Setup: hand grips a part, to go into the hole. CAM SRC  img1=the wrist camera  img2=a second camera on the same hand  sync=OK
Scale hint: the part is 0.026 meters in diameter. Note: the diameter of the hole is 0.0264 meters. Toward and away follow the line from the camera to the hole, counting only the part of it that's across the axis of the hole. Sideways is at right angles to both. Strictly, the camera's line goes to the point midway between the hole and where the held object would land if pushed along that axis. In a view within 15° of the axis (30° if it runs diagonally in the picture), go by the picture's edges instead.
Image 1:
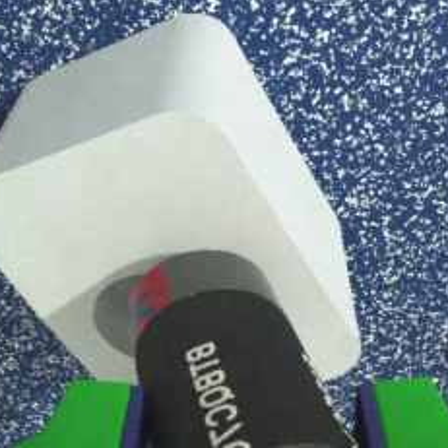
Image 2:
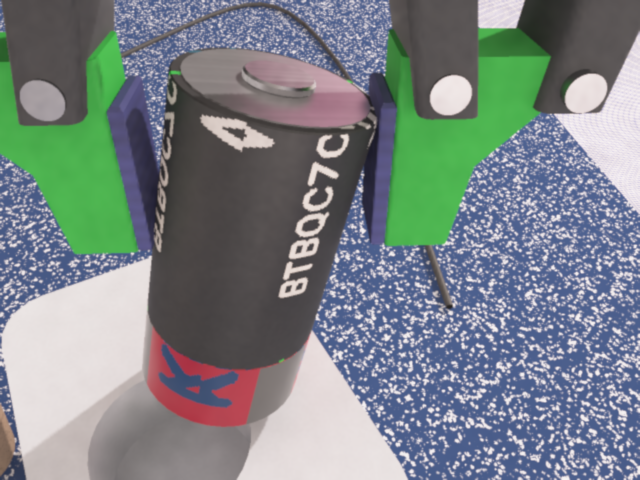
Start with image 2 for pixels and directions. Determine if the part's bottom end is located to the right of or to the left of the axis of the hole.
Right
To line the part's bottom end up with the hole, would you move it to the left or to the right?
Left
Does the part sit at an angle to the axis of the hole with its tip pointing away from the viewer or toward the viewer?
Toward
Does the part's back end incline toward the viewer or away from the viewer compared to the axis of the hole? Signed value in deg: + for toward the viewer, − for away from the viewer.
-5
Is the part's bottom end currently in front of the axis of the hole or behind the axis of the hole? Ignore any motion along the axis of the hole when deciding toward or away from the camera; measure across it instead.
Behind
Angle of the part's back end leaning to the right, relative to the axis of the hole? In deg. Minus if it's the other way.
16
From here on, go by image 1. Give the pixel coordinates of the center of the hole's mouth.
(161, 322)
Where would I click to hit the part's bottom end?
(201, 309)
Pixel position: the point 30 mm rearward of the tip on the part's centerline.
(239, 418)
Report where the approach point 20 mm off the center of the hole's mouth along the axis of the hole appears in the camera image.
(151, 400)
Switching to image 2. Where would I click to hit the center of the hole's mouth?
(171, 440)
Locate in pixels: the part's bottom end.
(221, 363)
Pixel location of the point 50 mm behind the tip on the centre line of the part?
(278, 83)
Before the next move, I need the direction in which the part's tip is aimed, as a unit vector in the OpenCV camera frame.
[-0.23, 0.81, 0.54]
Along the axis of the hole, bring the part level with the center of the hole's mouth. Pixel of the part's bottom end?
(225, 383)
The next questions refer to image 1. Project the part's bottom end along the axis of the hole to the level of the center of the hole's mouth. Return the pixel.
(202, 286)
